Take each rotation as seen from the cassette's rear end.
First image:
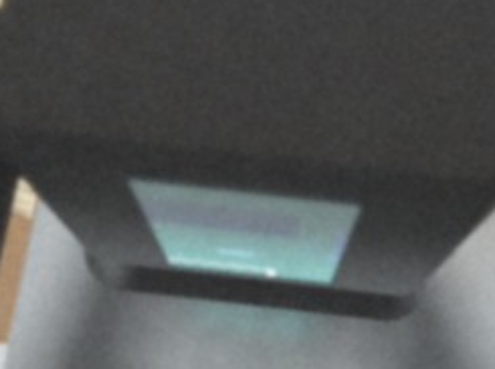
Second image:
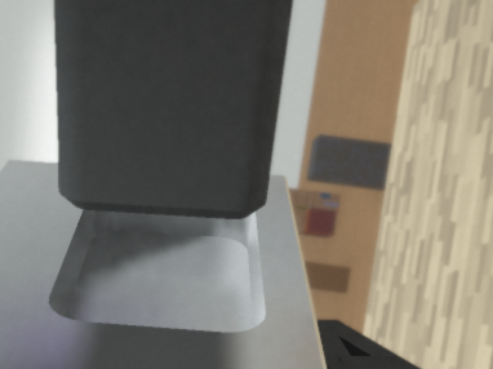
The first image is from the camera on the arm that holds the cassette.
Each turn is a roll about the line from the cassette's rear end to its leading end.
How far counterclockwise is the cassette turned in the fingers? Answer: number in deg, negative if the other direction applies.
-6.4
